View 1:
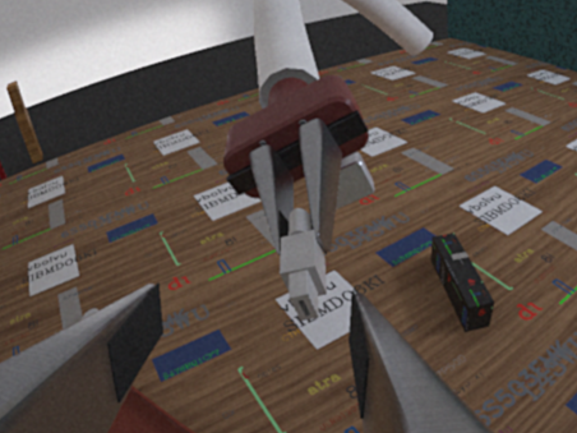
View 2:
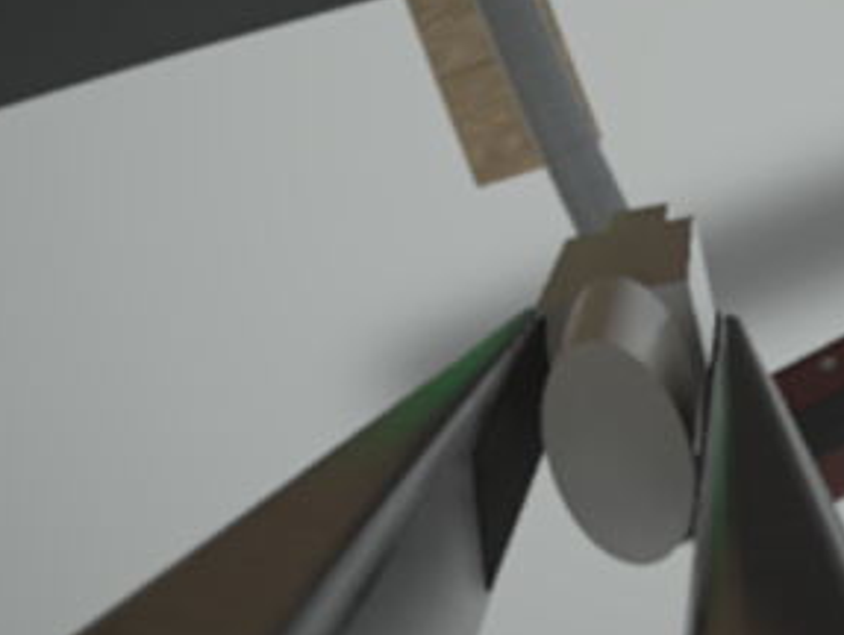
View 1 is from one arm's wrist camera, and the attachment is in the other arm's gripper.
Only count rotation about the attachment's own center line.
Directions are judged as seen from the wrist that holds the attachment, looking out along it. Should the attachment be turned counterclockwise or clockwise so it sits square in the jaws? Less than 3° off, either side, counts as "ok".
Clockwise
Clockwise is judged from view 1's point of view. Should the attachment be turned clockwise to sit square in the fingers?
No
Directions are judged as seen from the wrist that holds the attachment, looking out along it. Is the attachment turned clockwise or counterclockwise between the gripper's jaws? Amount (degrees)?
11.7° counterclockwise
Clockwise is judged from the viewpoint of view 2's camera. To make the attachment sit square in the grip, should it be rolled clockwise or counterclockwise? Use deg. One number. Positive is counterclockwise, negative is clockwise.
-11.7
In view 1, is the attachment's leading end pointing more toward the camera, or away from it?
Toward
